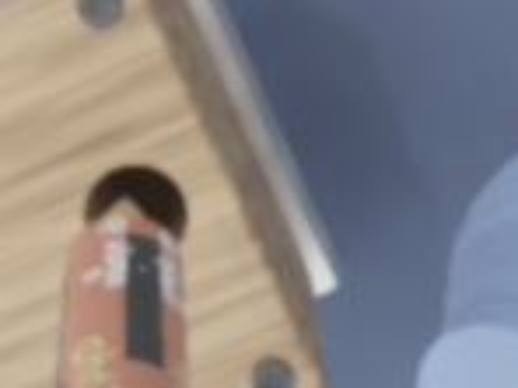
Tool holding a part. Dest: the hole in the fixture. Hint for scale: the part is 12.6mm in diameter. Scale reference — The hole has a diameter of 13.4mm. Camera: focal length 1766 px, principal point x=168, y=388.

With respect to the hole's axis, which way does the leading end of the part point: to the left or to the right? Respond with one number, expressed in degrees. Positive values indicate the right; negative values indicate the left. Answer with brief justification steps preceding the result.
Leading end at x=124, y=203
30 mm back along its center line: x=123, y=324
If it were straight, that would be at x=102, y=260
The difference has a component of 19.3 px to the right
At about 10.06 px/mm, that's 19.3 / 10.06 = 1.9 mm
Its tail end leans asin(1.9 / 30) = 4° that way, so its leading end points to the left
Answer: -4

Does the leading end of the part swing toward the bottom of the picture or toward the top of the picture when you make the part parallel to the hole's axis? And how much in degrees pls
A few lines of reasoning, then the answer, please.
Leading end at x=124, y=203
30 mm back along its center line: x=123, y=324
If it were straight, that would be at x=102, y=260
The difference has a component of 66.0 px toward the bottom of the picture
At about 9.8 px/mm, that's 66.0 / 9.8 = 6.7 mm
Its tail end leans asin(6.7 / 30) = 13° that way, so its leading end points toward the top of the picture
Answer: 13 degrees down

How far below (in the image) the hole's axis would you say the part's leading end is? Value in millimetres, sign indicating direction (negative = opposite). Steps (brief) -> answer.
Leading end at x=124, y=203, hole at x=135, y=216
Gap along the axis ≈ 19.0 mm
Pushed straight in, it lands at x=135, y=174
Its miss has a component of 41.6 px toward the top of the picture
Scale that way ≈ 7.88 px/mm
Offset = 41.6 / 7.88 = 5.3 mm
Answer: -5.3

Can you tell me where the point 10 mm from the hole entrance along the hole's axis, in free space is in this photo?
x=130, y=232

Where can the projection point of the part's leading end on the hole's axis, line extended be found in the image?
x=124, y=248

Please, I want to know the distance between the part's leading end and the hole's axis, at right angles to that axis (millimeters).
5.3
